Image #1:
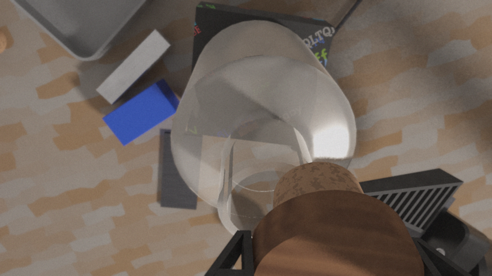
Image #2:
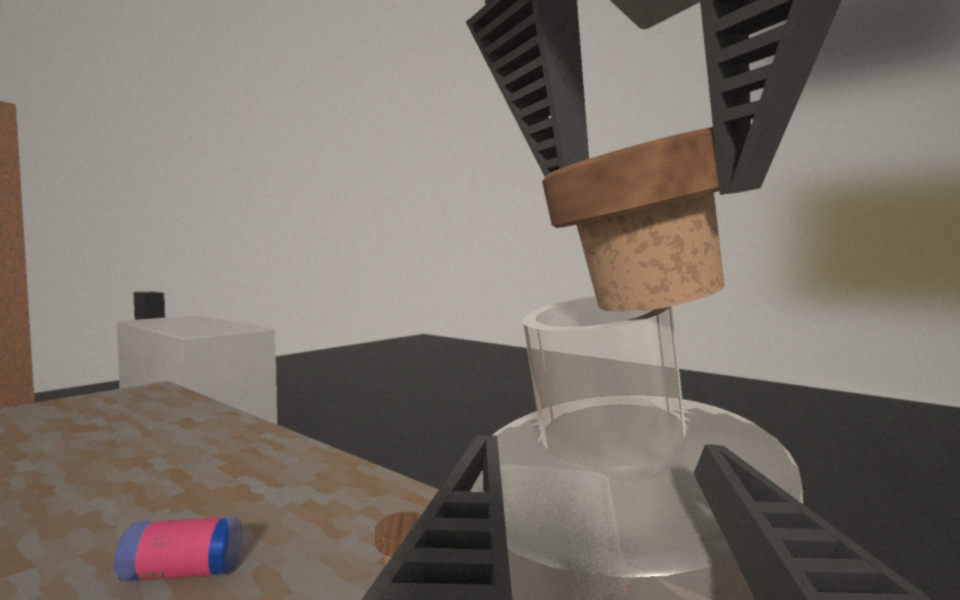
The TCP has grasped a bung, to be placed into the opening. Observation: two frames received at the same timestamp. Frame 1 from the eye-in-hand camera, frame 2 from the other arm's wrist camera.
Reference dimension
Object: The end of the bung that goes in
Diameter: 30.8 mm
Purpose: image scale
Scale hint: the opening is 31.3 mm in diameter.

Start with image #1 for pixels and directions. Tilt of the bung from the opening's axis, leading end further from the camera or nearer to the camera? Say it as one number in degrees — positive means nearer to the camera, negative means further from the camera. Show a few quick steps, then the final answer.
Leading end at (316, 197)
20 mm back along its center line: (326, 242)
If it were straight, that would be at (330, 241)
The difference has a component of 1.1 px further from the camera
At about 2.51 px/mm, that's 1.1 / 2.51 = 0.4 mm
Its rear end leans asin(0.4 / 20) = 1° that way, so its leading end points nearer to the camera
So: 1
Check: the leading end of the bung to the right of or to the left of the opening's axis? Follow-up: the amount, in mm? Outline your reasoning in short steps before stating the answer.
Leading end at (316, 197), opening at (270, 207)
Gap along the axis ≈ 3.1 mm
Pushed straight in, it lands at (314, 191)
Its miss has a component of 46.2 px to the right
Scale that way ≈ 2.86 px/mm
Offset = 46.2 / 2.86 = 16.2 mm
So: right, 16.2 mm
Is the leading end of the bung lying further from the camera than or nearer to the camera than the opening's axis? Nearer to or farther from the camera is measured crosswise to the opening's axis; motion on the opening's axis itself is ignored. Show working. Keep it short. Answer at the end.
Image #1: leading end at (316, 197), opening at (270, 207)
Image #2: leading end at (658, 294), opening at (594, 310)
Let g be the gap along the axis, d the offset away from image #1's camera, and s the offset to the right in image #1
s ≈ 16.2 mm
In image #1 it looks -1.6 mm out along the axis: 0.65 g + 0.76 d - 0.08 s = -1.6
In image #2 it looks 1.9 mm out along the axis: 0.98 g - 0.19 d - 0.11 s = 1.9
Solving: g = 3.2 mm, d = -3.1 mm
So: nearer
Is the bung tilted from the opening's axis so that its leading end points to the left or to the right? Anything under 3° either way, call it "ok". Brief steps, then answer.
Leading end at (316, 197)
20 mm back along its center line: (326, 242)
If it were straight, that would be at (330, 241)
The difference has a component of 4.9 px to the left
At about 3.54 px/mm, that's 4.9 / 3.54 = 1.4 mm
Its rear end leans asin(1.4 / 20) = 4° that way, so its leading end points to the right
So: right
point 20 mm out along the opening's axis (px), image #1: (276, 250)
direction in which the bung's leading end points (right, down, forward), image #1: [0.05, -0.51, 0.86]
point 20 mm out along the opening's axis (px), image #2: (584, 234)
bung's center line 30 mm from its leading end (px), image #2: (634, 172)
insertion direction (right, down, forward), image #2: [0.17, 0.97, 0.17]
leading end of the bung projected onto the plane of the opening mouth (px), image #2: (659, 307)
